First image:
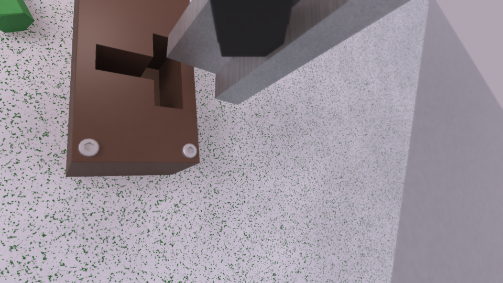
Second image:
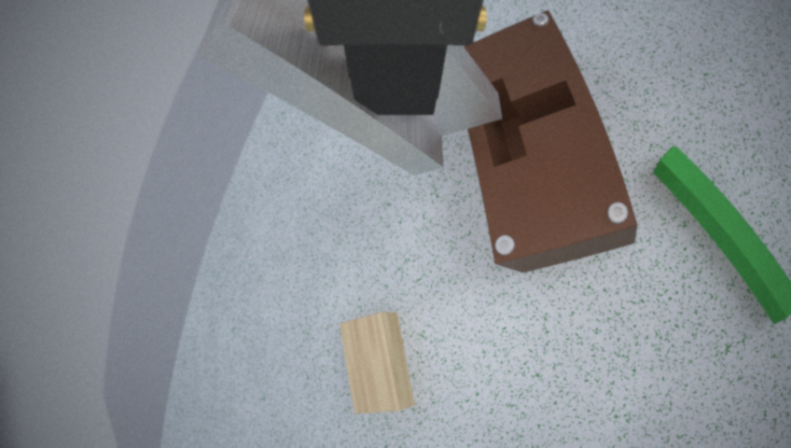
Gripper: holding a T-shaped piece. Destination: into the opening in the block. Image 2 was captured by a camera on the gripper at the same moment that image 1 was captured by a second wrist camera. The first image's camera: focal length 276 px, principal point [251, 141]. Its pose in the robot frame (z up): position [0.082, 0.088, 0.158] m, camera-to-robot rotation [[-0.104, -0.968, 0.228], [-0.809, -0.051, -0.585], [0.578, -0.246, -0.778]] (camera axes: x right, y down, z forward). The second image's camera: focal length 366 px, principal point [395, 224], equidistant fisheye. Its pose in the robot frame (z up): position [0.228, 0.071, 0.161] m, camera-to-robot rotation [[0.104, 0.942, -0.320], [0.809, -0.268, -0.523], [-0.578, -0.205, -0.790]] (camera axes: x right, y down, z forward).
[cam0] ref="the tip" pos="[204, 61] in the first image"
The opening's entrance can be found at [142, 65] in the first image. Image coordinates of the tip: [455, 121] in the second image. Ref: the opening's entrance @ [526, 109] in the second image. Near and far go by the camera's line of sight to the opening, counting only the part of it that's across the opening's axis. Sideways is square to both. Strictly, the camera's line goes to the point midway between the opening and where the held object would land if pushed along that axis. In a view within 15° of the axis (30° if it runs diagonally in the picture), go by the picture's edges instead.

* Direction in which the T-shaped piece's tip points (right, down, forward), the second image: [0.58, 0.22, 0.78]
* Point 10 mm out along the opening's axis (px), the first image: [148, 55]
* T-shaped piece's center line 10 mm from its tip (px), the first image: [214, 51]
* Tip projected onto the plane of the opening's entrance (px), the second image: [470, 135]
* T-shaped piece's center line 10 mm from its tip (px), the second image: [442, 108]

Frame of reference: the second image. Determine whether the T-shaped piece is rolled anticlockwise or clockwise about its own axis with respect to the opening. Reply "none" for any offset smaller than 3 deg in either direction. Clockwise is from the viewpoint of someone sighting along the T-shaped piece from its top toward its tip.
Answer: Clockwise

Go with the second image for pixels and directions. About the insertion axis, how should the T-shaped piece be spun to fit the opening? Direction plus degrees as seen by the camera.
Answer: CCW 6.5°
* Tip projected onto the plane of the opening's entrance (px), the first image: [193, 73]
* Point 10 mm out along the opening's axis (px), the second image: [518, 96]

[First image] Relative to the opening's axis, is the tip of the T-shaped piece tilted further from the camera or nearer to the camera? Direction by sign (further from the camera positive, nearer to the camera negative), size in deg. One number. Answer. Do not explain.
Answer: +1.0
